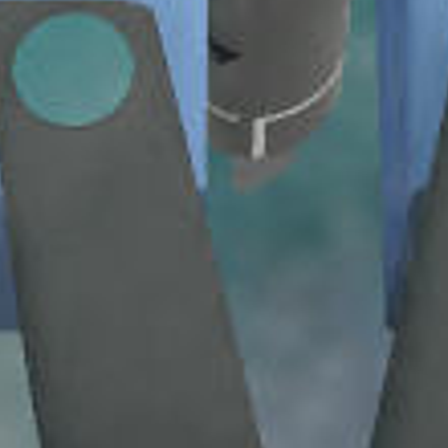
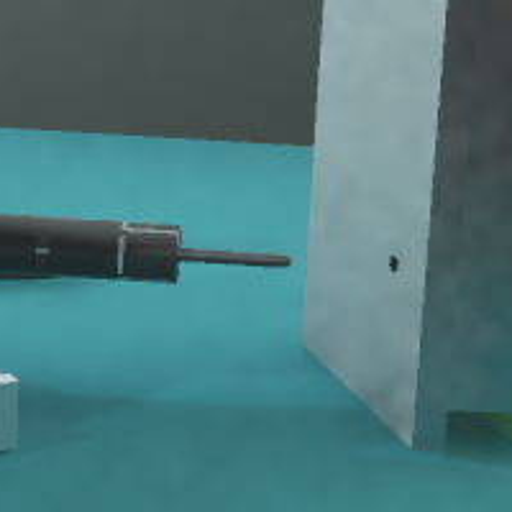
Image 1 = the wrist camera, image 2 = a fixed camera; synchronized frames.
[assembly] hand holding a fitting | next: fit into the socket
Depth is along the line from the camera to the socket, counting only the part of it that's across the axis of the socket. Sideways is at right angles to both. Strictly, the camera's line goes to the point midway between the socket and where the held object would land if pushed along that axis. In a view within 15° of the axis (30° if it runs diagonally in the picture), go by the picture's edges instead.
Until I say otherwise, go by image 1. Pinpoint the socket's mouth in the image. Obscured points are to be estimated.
(174, 308)

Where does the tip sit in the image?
(263, 176)

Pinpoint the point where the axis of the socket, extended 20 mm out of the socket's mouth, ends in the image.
(125, 224)

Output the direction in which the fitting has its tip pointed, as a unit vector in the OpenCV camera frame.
[-0.02, 0.53, 0.85]

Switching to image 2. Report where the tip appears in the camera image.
(291, 261)

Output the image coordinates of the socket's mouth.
(393, 264)

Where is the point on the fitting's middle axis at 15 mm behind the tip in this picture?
(147, 252)

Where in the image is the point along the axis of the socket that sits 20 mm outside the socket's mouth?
(196, 254)

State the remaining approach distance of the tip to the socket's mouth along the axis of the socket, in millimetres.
9.2 mm

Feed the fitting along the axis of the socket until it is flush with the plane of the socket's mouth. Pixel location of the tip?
(378, 265)

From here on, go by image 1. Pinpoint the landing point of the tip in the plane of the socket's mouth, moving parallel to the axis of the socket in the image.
(279, 217)

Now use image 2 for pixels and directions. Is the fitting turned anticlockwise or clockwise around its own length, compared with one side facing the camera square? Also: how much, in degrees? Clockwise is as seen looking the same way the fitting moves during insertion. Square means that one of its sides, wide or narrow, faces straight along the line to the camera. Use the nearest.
Hard to tell from this view: probably between 19 degrees clockwise and 11 degrees anticlockwise. A closer look or another angle would help.

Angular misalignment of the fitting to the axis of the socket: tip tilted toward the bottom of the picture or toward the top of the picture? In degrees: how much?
1 degree down

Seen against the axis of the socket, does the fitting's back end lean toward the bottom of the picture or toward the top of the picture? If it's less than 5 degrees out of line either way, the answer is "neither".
neither

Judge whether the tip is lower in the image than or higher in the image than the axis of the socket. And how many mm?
0.3 mm lower

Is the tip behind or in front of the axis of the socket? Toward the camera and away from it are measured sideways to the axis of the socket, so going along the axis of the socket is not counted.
Behind

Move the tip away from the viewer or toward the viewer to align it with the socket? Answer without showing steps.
Toward

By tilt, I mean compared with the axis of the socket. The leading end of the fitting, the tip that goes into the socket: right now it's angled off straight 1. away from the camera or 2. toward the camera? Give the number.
2

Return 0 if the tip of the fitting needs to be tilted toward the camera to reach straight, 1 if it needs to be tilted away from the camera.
1

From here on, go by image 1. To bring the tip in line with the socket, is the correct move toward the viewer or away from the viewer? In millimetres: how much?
2.1 mm toward
